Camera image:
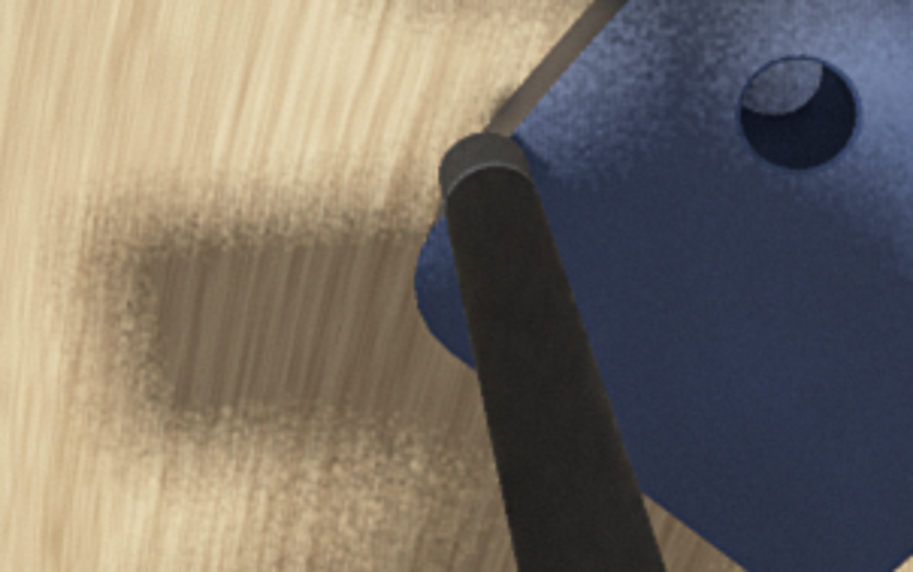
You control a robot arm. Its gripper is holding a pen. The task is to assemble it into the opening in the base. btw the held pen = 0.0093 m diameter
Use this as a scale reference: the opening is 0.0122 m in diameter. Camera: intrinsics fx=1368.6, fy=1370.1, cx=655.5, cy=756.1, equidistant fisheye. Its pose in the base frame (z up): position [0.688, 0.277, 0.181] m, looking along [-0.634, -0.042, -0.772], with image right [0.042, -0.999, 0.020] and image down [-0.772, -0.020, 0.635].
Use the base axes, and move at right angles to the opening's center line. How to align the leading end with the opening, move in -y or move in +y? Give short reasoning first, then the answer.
Move right ≈ 32.7 mm, along [0.04, -1.00, 0.00]
Move down in the image ≈ -4.6 mm, along [-1.00, -0.04, 0.00]
y: 32.7 × -1.0 + -4.6 × -0.04 = -32.5 mm
Answer: -y

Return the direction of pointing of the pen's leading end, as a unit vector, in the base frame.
[0.14, 0.19, -0.97]

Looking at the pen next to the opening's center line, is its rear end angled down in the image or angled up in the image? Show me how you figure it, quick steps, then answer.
Leading end at [482, 169]
50 mm back along its center line: [554, 435]
If it were straight, that would be at [416, 353]
The difference has a component of 94.4 px down in the image
At about 12.64 px/mm, that's 94.4 / 12.64 = 7.5 mm
Its rear end leans asin(7.5 / 50) = 9° that way, so its leading end points up in the image
Answer: Down

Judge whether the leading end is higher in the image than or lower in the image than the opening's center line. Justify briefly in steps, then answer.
Leading end at [482, 169], opening at [799, 116]
Gap along the axis ≈ 3.9 mm
Pushed straight in, it lands at [485, 160]
Its miss has a component of 42.0 px down in the image
Scale that way ≈ 9.05 px/mm
Offset = 42.0 / 9.05 = 4.6 mm
Answer: Lower

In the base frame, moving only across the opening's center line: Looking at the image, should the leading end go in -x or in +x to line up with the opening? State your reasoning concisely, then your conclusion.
Move right ≈ 32.7 mm, along [0.04, -1.00, 0.00]
Move down in the image ≈ -4.6 mm, along [-1.00, -0.04, 0.00]
x: 32.7 × 0.04 + -4.6 × -1.0 = 5.9 mm
Answer: +x

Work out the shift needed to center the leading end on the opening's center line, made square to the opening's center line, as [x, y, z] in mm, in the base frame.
[6.0, -32.5, 0.0]

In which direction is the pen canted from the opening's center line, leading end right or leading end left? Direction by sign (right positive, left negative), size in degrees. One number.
-11

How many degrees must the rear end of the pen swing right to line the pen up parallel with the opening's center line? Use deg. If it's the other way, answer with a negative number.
-11
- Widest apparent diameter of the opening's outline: 116 px
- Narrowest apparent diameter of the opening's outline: 109 px
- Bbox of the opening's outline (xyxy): [741, 61, 856, 170]
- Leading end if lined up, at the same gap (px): [803, 124]
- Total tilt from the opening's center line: 14 degrees
